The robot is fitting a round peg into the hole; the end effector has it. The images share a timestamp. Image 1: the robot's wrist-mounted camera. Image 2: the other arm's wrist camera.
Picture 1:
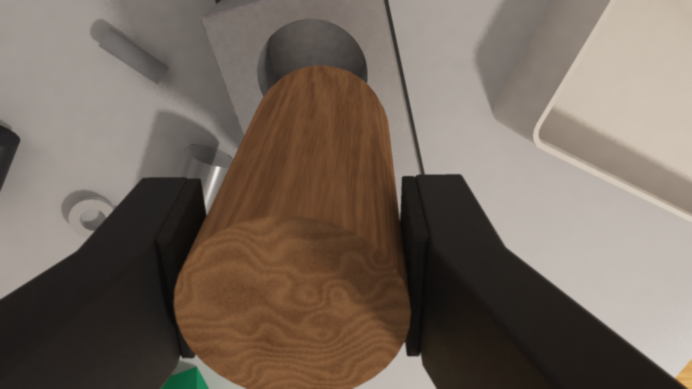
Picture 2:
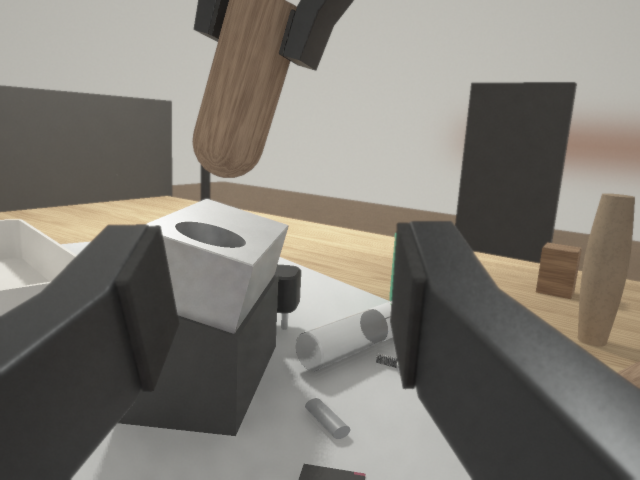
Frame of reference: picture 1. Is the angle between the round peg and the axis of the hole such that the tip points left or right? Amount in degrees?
1 degree right
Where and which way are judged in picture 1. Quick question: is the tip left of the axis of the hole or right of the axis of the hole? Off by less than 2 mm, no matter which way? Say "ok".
right
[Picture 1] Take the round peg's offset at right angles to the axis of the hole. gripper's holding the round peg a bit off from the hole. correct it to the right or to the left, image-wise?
to the left
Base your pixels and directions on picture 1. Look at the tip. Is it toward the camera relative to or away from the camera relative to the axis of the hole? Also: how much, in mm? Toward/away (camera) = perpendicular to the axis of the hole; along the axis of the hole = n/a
1.0 mm away
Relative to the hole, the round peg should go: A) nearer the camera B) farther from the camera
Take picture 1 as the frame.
A
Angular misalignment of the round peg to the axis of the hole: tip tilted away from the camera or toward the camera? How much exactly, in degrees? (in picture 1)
1 degree toward
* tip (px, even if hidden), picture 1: (325, 111)
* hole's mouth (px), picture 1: (312, 75)
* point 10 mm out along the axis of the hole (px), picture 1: (310, 85)
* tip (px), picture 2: (218, 175)
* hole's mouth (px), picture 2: (211, 234)
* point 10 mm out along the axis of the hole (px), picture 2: (216, 213)
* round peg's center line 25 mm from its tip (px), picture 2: (234, 122)
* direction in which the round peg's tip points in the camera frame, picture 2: [-0.32, 0.92, 0.22]
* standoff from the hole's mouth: 26.7 mm
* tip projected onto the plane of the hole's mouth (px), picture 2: (204, 230)
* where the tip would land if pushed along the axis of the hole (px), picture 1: (328, 81)
